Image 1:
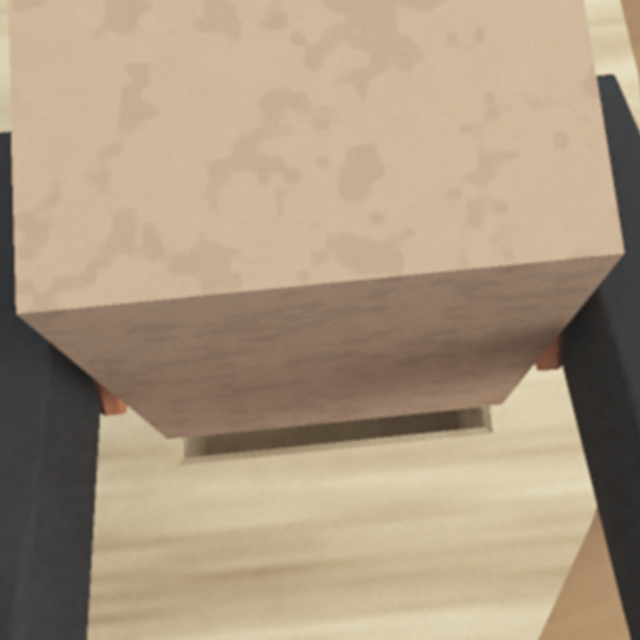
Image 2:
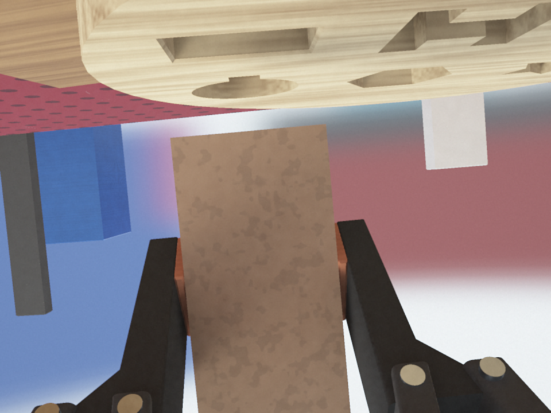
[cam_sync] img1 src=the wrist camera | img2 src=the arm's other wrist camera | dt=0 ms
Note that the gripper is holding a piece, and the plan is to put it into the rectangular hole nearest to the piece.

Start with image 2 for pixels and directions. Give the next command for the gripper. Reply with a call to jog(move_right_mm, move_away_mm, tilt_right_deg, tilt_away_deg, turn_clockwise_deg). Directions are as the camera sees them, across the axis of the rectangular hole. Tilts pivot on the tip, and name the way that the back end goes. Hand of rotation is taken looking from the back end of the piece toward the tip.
jog(0.1, 0.1, -1, 0, 0)
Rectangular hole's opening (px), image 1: (325, 342)
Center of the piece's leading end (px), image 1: (325, 312)
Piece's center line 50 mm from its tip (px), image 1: (315, 211)
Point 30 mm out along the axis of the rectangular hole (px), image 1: (324, 300)
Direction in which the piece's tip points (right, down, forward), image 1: [0.00, 0.33, 0.94]
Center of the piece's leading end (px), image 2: (248, 135)
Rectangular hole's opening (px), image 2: (241, 46)
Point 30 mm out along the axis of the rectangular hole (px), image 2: (251, 162)
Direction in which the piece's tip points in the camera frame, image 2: [-0.09, -0.99, -0.05]
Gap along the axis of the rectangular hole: 22.8 mm
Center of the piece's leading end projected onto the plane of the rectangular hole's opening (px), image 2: (241, 46)
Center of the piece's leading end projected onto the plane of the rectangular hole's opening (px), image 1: (326, 342)

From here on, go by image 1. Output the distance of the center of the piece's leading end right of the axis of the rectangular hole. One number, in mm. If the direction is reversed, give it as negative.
0.1

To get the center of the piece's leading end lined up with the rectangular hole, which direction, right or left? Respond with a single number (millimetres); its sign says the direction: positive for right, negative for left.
-0.1
